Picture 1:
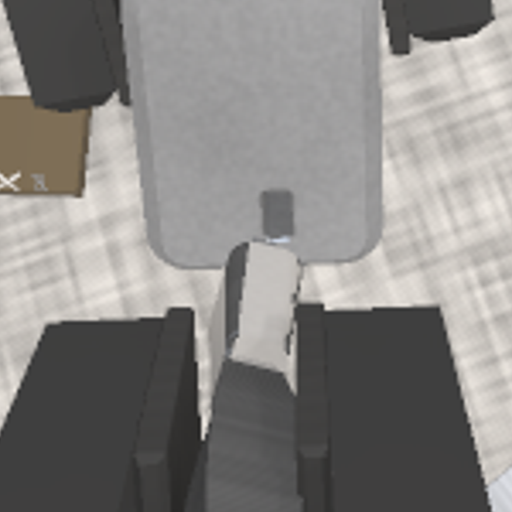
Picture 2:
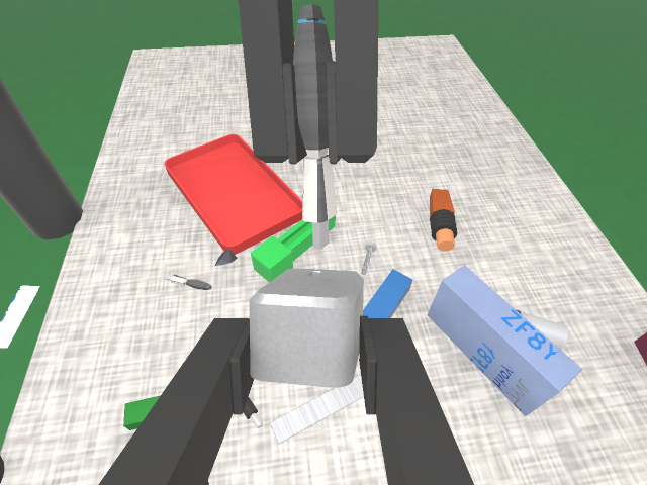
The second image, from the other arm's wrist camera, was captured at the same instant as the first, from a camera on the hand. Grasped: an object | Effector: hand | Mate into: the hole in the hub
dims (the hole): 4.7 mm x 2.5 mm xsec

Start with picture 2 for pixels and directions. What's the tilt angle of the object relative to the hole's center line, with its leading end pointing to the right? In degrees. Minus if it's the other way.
3.0
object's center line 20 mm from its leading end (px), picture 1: (249, 383)
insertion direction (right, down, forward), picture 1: [-0.02, -0.46, 0.89]
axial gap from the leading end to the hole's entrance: 6.4 mm
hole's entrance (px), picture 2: (314, 273)
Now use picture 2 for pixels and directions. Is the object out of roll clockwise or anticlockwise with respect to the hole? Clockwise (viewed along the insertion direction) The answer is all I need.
clockwise
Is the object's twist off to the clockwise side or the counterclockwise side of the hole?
clockwise
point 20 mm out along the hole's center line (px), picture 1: (274, 380)
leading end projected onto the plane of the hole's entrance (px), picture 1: (259, 217)
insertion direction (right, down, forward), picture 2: [-0.01, 0.99, 0.13]
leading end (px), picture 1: (258, 263)
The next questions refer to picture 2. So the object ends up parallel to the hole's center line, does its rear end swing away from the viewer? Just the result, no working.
yes
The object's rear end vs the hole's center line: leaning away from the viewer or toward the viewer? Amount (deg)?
13.7° toward
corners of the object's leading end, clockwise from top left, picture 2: (312, 248), (321, 241), (329, 242), (320, 249)
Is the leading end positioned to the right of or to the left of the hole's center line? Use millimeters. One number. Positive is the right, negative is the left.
1.4
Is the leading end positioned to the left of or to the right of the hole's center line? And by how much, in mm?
1.4 mm right
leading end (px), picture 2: (321, 245)
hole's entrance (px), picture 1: (277, 215)
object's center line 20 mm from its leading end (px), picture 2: (317, 156)
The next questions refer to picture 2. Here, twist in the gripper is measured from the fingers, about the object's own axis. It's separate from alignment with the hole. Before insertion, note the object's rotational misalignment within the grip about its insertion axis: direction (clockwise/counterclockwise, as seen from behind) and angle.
Clockwise, 18.3°
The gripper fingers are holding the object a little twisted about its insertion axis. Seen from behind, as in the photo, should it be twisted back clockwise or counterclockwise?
Counterclockwise
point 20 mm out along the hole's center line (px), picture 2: (315, 184)
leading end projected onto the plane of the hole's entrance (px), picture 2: (321, 273)
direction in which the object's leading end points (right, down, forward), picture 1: [-0.02, -0.24, 0.97]
